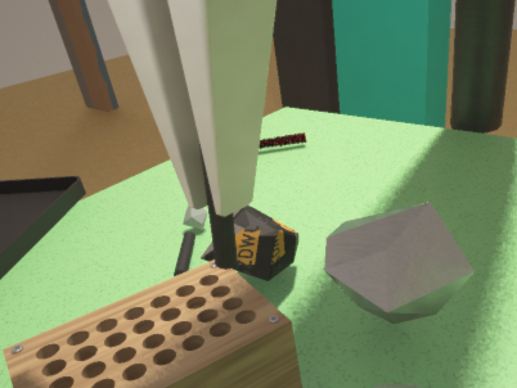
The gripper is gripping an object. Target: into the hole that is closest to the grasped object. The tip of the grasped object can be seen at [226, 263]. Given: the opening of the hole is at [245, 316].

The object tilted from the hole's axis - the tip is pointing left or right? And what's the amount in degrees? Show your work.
Tip at [226, 263]
20 mm back along its center line: [222, 224]
If it were straight, that would be at [216, 221]
The difference has a component of 4.8 px right
At about 2.61 px/mm, that's 4.8 / 2.61 = 1.8 mm
Its rear end leans asin(1.8 / 20) = 5° that way, so its tip points left
Final answer: 5° left
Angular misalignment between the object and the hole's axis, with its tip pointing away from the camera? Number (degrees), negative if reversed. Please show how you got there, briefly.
Tip at [226, 263]
20 mm back along its center line: [222, 224]
If it were straight, that would be at [216, 221]
The difference has a component of 3.9 px toward the camera
At about 1.17 px/mm, that's 3.9 / 1.17 = 3.3 mm
Its rear end leans asin(3.3 / 20) = 9° that way, so its tip points away from the camera
Final answer: 9
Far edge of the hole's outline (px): [244, 310]
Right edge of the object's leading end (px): [235, 262]
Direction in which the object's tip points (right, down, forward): [-0.05, 0.73, 0.68]
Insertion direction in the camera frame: [0.09, 0.82, 0.57]
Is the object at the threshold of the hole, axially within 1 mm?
No
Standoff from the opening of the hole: 29.0 mm
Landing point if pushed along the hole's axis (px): [239, 317]
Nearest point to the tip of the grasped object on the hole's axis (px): [233, 262]
